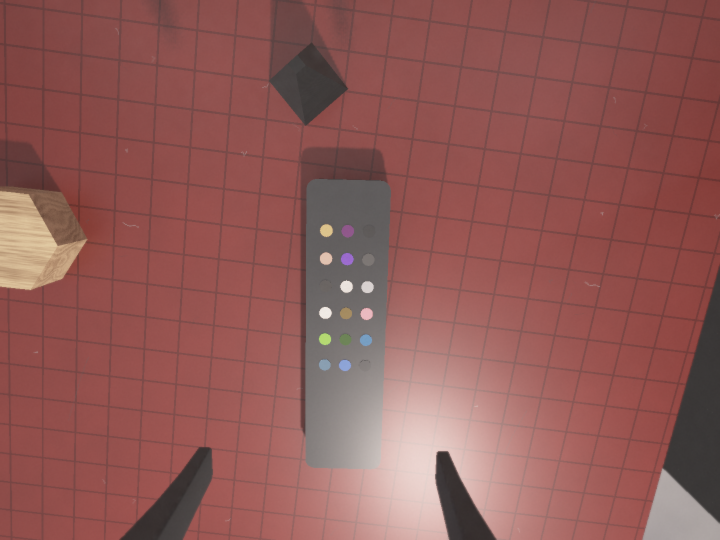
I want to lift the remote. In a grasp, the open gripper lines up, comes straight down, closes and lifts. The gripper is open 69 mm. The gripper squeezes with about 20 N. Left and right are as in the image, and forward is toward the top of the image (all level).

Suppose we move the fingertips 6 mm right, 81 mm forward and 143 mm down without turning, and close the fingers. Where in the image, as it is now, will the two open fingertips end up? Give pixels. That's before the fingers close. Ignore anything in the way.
(291, 184) and (412, 186)

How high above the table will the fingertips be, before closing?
11 mm

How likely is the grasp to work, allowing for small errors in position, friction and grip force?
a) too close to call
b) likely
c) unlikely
b

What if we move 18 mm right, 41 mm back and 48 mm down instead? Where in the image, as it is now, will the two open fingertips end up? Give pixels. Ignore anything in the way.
(295, 481) and (458, 484)

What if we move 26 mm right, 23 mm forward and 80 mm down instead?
(317, 314) and (467, 317)
